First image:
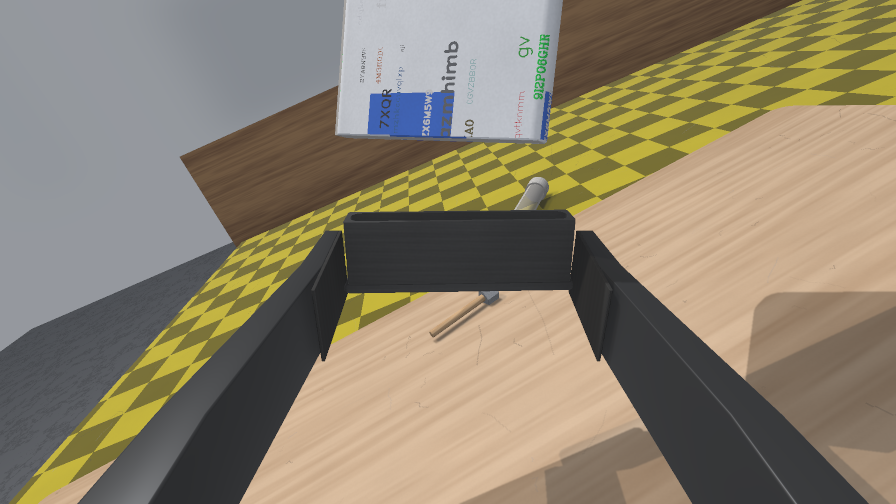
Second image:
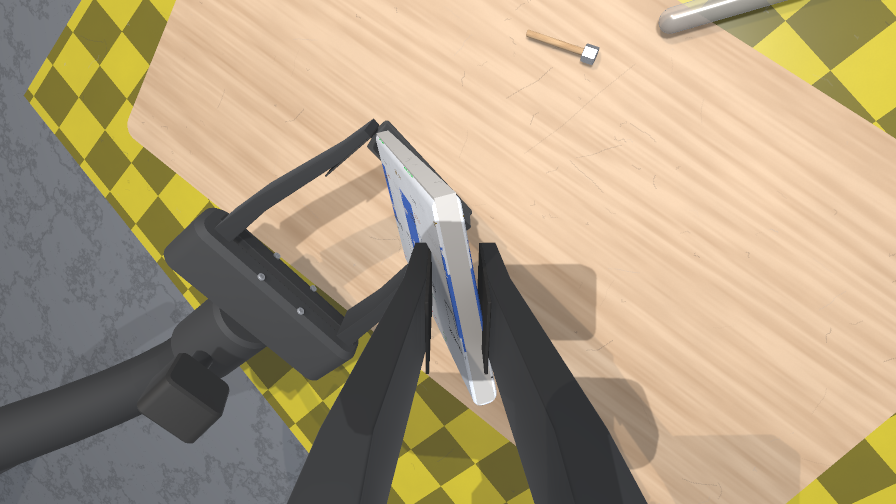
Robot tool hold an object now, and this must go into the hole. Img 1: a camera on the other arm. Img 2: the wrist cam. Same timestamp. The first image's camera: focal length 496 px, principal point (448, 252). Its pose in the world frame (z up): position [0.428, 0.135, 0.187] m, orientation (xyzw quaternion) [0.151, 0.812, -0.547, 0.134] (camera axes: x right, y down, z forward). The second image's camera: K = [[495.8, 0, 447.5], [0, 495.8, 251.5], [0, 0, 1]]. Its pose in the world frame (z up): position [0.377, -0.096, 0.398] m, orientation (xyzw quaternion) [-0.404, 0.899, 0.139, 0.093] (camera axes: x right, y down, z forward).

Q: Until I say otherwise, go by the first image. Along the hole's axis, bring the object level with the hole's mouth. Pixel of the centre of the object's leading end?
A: (433, 221)

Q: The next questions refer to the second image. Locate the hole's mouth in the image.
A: (420, 188)

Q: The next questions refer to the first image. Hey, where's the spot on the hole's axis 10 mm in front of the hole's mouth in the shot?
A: (459, 185)

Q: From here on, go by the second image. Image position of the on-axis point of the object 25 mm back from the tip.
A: (407, 213)

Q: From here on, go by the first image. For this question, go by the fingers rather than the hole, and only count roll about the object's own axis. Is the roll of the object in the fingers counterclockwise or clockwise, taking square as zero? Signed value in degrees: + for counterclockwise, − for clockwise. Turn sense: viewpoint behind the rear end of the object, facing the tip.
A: 11

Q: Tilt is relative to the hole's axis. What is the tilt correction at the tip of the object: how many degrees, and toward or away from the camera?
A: 15° away from the camera

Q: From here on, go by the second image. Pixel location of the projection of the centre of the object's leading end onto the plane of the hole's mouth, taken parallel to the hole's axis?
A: (403, 183)

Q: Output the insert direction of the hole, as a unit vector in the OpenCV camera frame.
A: [0.01, -0.45, 0.89]

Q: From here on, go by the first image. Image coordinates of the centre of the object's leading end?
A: (431, 139)

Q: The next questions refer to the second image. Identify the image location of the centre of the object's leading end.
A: (398, 199)

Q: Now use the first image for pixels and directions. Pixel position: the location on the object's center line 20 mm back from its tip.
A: (438, 69)

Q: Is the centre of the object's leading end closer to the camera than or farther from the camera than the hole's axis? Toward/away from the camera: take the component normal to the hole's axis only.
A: closer

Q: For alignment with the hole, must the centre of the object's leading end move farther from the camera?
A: yes

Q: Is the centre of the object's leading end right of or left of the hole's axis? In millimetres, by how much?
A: 8.4 mm left

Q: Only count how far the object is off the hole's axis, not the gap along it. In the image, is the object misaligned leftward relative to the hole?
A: Yes

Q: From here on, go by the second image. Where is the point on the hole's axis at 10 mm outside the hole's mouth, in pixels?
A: (419, 194)

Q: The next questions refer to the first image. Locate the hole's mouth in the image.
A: (459, 215)

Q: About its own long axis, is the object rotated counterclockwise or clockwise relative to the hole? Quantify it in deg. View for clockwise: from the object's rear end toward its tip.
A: 31 degrees clockwise
